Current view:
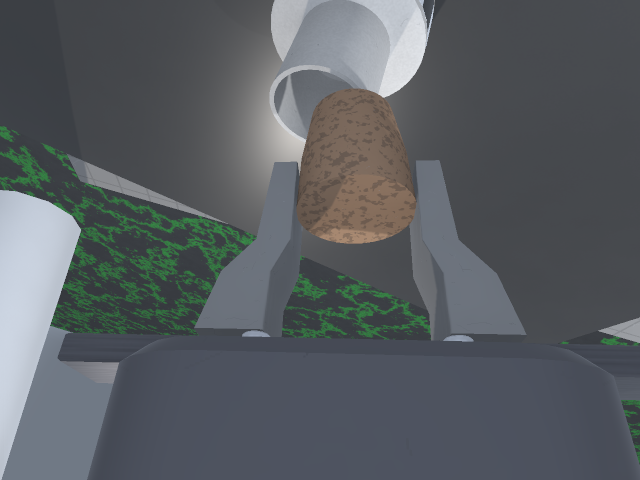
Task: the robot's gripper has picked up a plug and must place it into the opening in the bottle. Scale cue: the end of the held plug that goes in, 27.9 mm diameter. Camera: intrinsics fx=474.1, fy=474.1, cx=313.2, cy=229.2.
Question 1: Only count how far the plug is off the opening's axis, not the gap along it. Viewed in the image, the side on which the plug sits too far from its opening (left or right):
Right
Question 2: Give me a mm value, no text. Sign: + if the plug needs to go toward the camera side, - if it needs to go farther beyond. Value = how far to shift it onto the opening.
-6
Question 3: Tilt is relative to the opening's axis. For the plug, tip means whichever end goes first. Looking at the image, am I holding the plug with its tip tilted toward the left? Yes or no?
Yes
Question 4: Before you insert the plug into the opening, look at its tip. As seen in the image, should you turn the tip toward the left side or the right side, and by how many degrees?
The right side, 14 degrees
